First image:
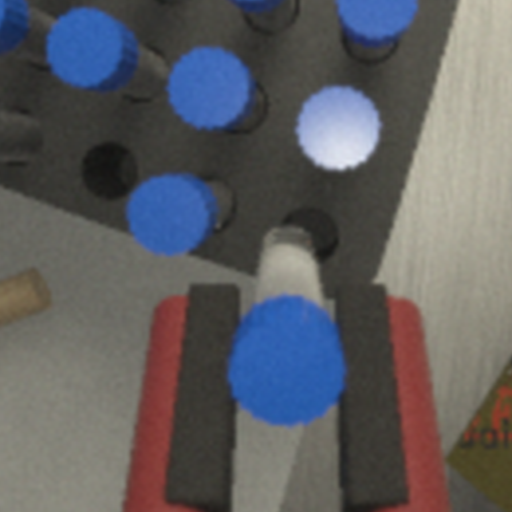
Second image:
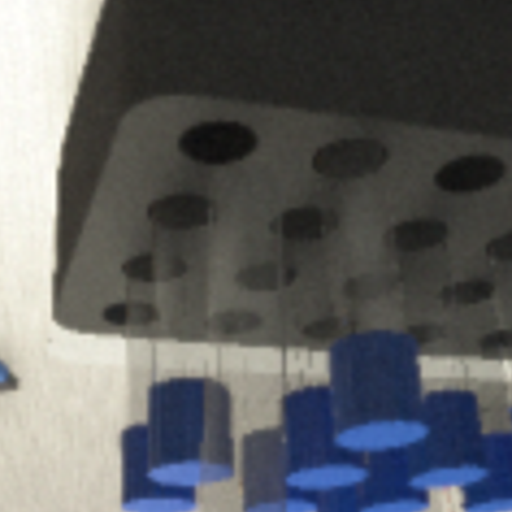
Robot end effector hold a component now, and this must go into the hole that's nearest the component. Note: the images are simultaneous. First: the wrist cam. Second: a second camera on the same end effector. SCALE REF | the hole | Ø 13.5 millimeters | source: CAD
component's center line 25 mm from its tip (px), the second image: (244, 321)
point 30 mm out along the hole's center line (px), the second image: (226, 308)
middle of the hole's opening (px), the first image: (308, 236)
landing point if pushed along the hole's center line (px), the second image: (242, 134)
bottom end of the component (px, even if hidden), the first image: (287, 250)
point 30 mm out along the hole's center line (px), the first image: (302, 248)
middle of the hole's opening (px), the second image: (218, 143)
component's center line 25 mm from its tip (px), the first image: (287, 273)
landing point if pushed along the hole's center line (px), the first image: (290, 247)
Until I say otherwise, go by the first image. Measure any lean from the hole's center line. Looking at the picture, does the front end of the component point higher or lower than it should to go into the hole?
higher
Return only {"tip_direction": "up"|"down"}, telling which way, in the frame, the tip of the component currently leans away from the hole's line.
{"tip_direction": "up"}
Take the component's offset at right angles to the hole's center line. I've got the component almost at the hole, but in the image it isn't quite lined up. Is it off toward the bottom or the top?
bottom
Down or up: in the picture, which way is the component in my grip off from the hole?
down
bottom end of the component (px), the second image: (245, 182)
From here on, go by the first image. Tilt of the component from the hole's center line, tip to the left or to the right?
left
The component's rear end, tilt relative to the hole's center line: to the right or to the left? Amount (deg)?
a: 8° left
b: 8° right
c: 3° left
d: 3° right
d
